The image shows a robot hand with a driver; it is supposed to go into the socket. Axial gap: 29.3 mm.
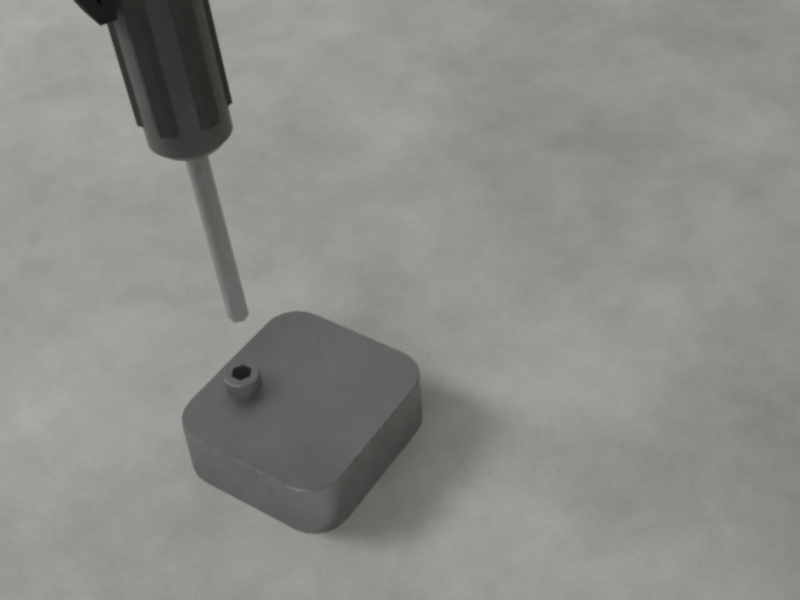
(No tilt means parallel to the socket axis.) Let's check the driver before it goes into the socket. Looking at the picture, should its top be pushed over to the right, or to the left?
Right
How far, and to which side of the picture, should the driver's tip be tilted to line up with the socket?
3° to the left
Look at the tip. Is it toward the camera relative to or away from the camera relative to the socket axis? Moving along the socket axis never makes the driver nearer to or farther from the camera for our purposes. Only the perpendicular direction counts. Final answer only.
Toward
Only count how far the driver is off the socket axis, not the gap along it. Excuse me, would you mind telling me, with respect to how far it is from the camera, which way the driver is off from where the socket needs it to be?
Too near the camera
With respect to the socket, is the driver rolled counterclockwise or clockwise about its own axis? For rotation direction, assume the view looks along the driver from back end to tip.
Clockwise
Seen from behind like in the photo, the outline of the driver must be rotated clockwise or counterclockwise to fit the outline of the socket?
counterclockwise
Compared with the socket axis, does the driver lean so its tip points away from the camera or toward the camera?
Toward
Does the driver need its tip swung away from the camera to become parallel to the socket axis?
Yes
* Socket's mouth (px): (241, 372)
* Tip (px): (238, 316)
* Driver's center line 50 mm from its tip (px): (203, 183)
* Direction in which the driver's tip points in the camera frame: [0.11, 0.75, 0.66]
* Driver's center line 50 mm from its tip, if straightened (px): (213, 187)
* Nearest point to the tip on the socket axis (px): (228, 307)
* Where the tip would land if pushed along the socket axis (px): (251, 381)
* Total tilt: 4°
